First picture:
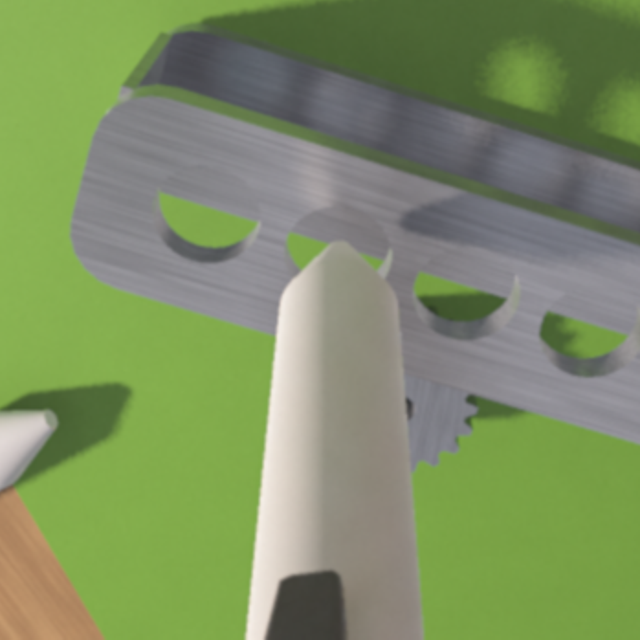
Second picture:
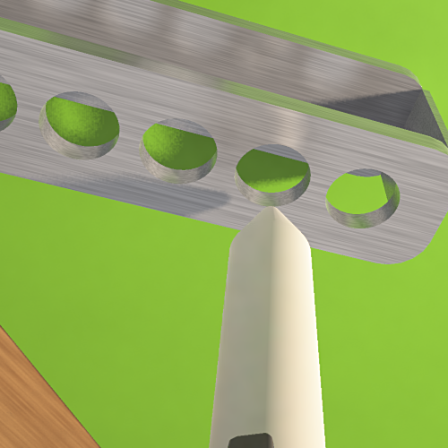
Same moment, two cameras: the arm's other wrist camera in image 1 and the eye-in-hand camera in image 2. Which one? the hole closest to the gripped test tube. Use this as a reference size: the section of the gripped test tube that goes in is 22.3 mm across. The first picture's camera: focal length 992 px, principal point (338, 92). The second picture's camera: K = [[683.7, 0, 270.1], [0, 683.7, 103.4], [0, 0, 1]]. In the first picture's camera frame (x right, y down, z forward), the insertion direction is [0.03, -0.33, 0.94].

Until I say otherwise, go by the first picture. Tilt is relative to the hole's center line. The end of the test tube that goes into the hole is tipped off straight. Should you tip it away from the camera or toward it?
away

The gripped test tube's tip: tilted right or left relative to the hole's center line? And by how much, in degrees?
2° left

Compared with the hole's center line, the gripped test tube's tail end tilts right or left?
right

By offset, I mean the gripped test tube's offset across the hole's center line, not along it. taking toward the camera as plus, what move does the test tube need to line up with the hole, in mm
-6.4 mm

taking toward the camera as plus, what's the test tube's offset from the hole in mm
+6.4 mm
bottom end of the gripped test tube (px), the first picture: (339, 252)
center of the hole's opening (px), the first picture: (337, 255)
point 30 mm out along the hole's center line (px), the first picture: (332, 331)
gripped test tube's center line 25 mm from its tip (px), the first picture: (339, 328)
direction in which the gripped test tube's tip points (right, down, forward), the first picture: [0.01, -0.41, 0.91]
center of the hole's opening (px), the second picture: (272, 176)
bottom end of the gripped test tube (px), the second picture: (270, 214)
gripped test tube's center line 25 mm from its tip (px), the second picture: (269, 266)
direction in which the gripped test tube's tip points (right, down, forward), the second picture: [0.01, -0.41, 0.91]
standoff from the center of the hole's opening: 10.4 mm
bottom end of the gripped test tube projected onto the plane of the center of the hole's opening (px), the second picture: (270, 193)
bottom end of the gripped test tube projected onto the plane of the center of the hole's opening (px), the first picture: (341, 229)

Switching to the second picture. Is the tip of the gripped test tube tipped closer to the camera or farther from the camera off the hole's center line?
farther
